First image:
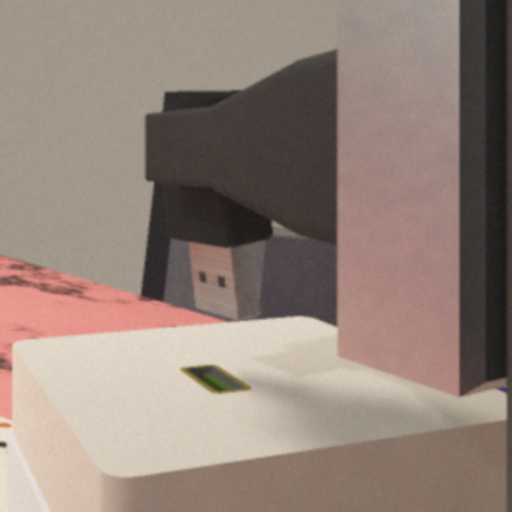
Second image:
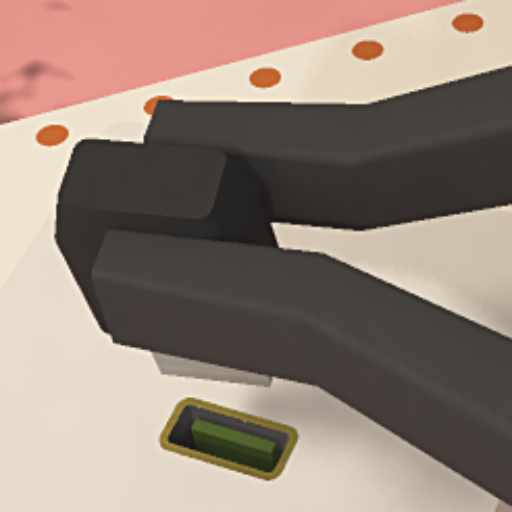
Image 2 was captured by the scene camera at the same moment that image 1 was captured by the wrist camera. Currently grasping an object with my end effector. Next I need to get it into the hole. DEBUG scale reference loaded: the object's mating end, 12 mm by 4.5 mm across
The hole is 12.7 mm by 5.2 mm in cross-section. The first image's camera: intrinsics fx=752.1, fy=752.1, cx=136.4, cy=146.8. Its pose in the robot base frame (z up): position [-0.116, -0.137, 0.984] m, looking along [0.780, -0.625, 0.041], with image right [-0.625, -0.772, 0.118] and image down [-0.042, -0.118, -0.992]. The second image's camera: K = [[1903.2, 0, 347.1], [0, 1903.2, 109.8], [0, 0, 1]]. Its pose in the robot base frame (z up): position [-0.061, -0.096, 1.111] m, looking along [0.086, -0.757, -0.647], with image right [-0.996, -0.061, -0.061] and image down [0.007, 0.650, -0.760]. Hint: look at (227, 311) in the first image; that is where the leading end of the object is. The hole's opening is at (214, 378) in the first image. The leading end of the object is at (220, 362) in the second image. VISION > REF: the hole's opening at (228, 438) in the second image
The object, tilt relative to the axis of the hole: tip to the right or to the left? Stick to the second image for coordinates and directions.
Right
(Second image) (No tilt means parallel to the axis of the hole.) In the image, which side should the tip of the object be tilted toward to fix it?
Left
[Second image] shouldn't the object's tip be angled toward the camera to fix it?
yes
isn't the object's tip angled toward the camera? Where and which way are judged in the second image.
no
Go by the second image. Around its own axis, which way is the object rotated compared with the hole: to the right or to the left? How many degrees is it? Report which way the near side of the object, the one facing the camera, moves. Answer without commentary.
10° right
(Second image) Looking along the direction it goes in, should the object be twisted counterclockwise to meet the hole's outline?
No.
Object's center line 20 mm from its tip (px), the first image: (213, 189)
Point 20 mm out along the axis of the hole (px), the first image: (214, 254)
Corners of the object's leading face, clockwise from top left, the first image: (195, 307), (217, 301), (261, 314), (238, 321)
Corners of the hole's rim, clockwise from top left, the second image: (186, 403), (291, 434), (272, 474), (165, 441)
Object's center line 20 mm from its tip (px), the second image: (177, 262)
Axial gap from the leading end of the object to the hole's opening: 11 mm
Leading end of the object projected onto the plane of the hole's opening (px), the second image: (235, 419)
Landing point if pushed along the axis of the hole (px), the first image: (227, 376)
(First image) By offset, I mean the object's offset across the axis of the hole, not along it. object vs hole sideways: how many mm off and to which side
2 mm, right
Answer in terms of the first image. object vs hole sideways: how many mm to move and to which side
2 mm, left
